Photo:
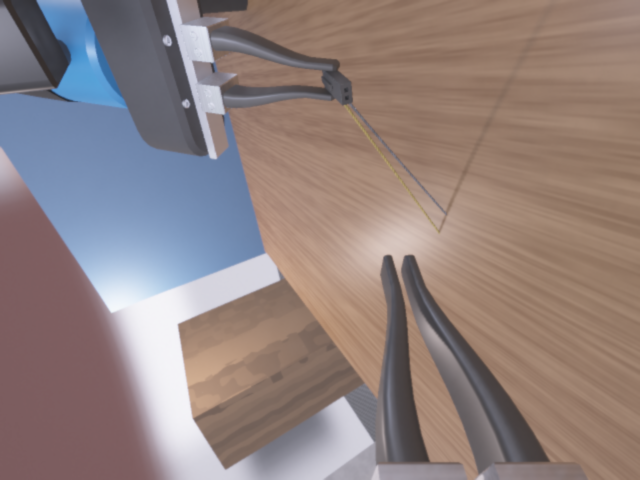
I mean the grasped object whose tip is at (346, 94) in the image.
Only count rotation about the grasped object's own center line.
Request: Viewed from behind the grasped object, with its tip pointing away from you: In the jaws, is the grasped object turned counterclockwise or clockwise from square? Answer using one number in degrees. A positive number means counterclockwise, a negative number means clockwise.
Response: -11.4
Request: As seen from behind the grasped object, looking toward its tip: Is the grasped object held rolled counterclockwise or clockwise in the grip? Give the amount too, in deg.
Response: clockwise, 11.4°
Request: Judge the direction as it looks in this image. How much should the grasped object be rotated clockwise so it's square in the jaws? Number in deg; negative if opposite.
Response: 11.4
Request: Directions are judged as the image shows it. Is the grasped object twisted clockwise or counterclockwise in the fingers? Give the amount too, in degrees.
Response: counterclockwise, 11.4°
